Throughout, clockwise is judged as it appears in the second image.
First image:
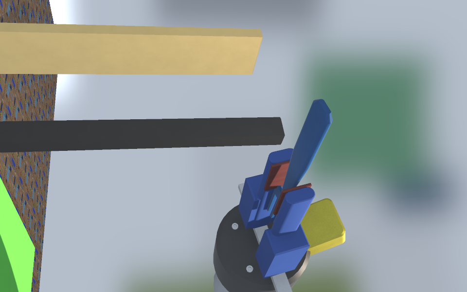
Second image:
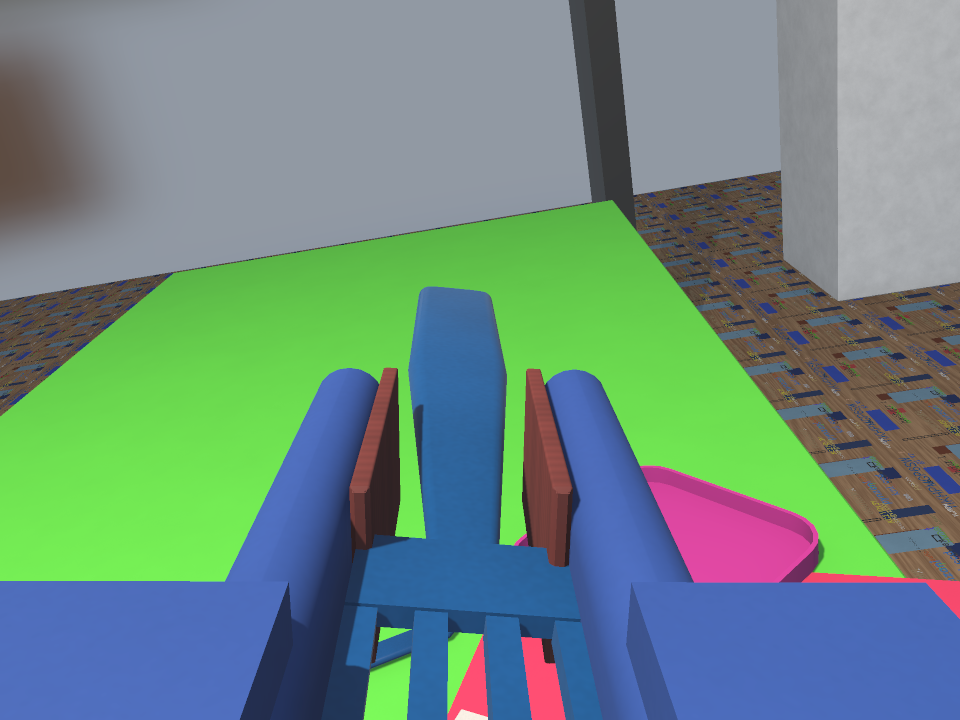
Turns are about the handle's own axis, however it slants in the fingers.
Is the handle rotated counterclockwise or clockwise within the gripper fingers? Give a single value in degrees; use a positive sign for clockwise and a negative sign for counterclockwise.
+5
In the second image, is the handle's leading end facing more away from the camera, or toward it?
Away
